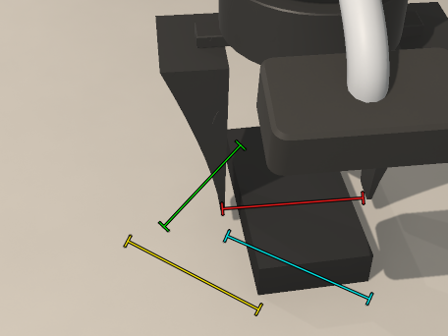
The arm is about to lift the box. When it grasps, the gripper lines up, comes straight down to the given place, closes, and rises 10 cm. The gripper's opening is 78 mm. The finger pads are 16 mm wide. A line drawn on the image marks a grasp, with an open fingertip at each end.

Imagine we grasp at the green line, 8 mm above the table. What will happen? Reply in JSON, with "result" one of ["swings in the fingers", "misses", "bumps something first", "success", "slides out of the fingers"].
{"result": "bumps something first"}
